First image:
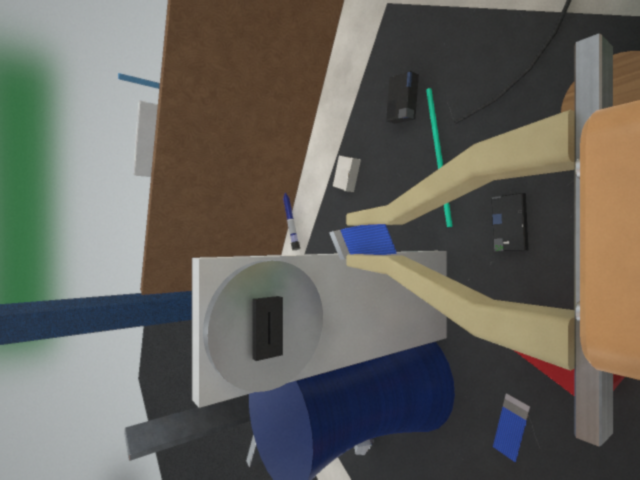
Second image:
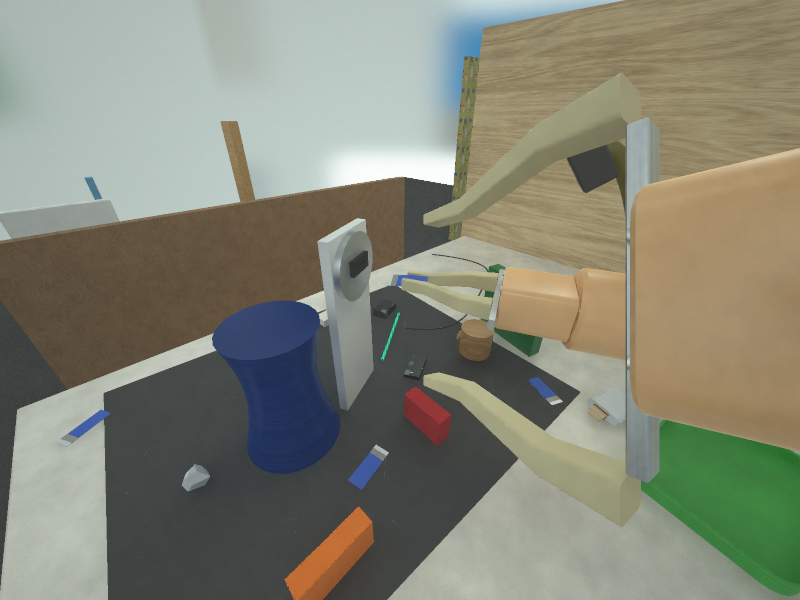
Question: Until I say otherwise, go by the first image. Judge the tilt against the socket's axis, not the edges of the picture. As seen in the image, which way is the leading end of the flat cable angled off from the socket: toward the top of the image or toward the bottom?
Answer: bottom

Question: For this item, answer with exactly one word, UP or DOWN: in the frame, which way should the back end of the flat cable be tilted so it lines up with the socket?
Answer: DOWN

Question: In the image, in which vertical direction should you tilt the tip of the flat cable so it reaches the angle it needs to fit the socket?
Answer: Up

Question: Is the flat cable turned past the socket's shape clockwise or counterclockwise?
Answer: counterclockwise

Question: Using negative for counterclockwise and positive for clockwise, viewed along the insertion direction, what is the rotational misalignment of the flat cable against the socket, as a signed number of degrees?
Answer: -22°

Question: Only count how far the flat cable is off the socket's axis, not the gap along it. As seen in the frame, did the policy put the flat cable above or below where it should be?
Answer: Above

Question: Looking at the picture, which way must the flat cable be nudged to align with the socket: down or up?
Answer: Down

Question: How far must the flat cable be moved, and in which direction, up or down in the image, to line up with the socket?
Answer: 47 mm down

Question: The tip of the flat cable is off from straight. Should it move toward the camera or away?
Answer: toward

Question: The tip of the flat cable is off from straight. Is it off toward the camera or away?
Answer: away

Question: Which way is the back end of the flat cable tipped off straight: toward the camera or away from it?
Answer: The back end is tipped toward the camera.

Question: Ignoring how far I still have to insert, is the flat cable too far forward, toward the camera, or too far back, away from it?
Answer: It's too far back.

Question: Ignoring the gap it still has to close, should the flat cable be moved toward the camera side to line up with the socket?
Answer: Yes

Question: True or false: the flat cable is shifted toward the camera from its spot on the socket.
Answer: False

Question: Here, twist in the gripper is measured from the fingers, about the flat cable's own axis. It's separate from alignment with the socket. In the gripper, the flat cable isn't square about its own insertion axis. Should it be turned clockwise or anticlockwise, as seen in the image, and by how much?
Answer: clockwise, 23°
